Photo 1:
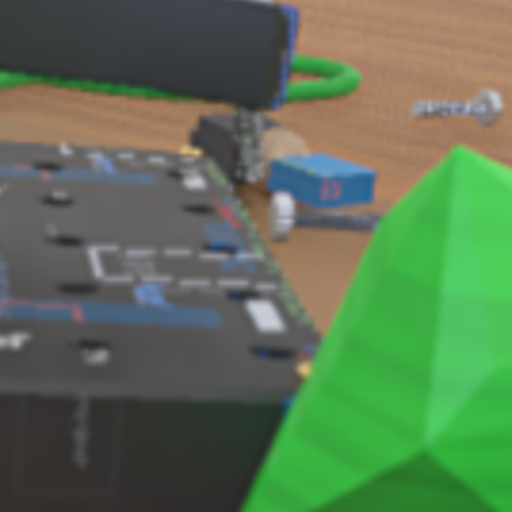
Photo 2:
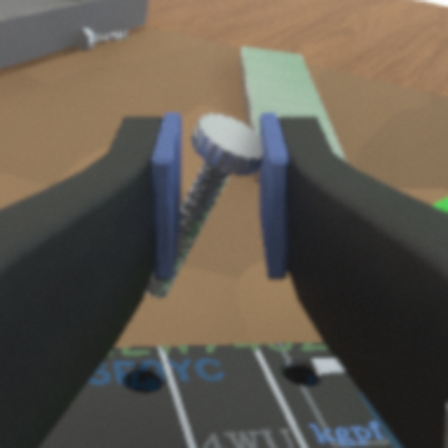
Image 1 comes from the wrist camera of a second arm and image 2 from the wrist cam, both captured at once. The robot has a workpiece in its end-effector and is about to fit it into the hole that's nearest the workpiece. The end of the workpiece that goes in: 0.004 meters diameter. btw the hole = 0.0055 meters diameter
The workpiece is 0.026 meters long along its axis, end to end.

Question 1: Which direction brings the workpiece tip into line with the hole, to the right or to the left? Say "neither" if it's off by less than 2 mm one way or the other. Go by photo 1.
left
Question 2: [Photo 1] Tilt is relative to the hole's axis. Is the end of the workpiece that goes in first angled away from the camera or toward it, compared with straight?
away
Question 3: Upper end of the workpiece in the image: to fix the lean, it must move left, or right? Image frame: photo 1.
right
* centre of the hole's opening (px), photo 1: (219, 248)
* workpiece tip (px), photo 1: (251, 173)
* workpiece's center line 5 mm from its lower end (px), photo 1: (249, 143)
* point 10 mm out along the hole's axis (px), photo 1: (226, 183)
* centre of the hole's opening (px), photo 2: (143, 378)
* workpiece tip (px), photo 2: (154, 289)
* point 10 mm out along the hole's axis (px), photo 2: (152, 315)
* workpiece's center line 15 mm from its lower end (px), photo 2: (198, 205)
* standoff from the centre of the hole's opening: 11.8 mm
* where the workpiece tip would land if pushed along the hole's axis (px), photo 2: (144, 362)
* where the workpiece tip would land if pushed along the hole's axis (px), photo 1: (243, 251)
